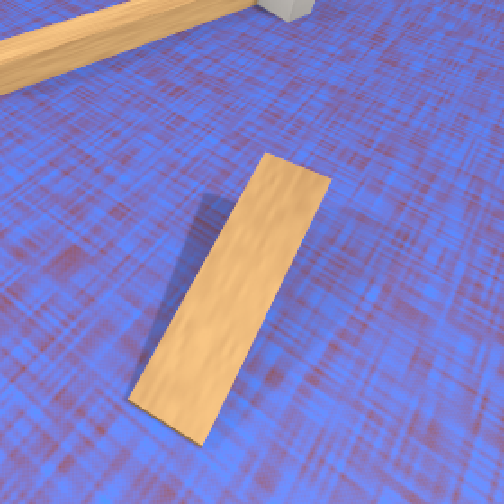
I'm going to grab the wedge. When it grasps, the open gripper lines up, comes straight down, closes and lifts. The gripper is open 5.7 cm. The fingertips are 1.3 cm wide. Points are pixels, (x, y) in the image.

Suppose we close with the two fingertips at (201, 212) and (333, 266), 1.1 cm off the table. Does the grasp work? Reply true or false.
true
